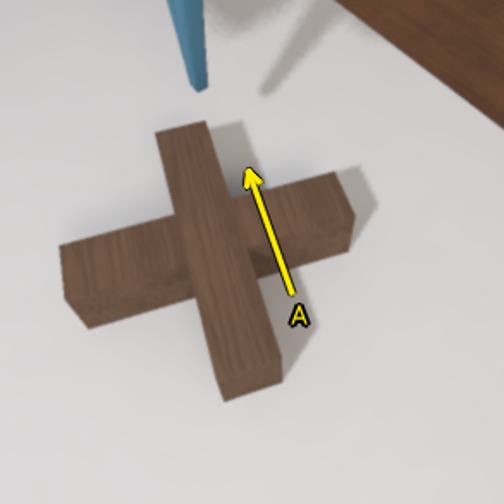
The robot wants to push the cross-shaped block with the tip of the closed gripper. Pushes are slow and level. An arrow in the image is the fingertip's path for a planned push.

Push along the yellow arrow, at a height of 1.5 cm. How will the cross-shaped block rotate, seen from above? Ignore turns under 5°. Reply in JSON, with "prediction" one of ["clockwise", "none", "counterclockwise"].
{"prediction": "counterclockwise"}
